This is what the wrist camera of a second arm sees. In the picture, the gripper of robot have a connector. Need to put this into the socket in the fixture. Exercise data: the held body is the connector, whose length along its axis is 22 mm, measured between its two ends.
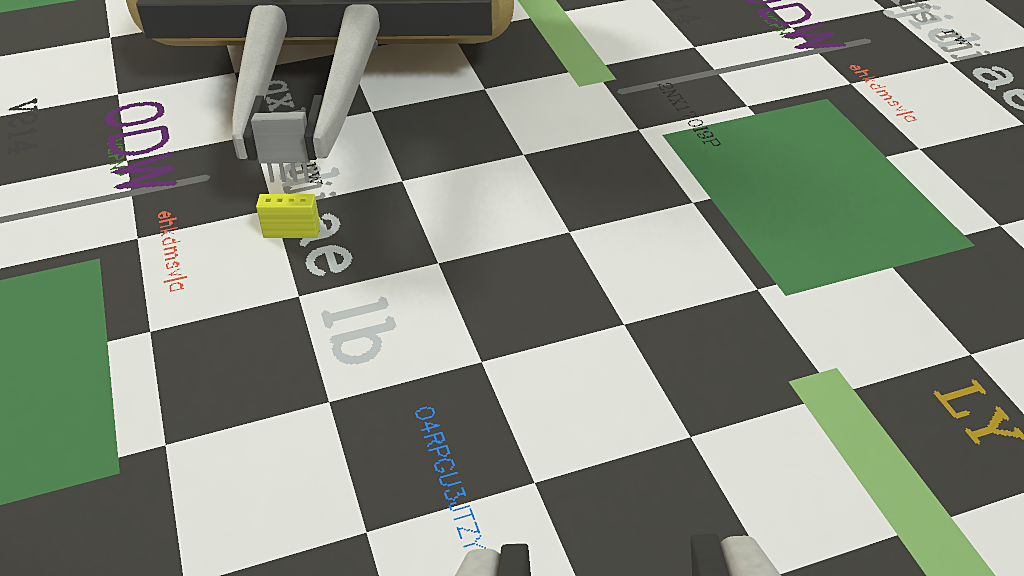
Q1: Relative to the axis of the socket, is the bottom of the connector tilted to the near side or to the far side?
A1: near side
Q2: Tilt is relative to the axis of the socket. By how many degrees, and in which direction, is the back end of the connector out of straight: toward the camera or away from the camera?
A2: 9°, away from the camera
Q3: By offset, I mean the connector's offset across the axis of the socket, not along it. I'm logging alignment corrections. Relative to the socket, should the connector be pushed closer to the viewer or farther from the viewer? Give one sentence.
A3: It should be pushed closer to the viewer.
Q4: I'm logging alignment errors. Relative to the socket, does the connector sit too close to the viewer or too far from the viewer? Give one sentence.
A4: It sits too far from the viewer.
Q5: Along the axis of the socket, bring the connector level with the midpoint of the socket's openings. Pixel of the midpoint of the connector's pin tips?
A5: (292, 194)
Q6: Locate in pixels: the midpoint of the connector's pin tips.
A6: (289, 181)
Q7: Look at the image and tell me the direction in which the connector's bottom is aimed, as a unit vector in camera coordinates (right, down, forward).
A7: [0.04, 0.82, 0.57]
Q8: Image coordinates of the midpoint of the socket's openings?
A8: (285, 199)
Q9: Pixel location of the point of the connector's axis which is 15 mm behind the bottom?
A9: (281, 136)
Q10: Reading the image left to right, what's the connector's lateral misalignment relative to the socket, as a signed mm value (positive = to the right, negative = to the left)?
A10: +2.3 mm
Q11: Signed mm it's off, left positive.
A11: -2.3 mm
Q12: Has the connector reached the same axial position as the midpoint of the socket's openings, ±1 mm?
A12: no
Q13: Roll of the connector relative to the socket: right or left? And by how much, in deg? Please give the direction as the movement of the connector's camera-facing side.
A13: 0°
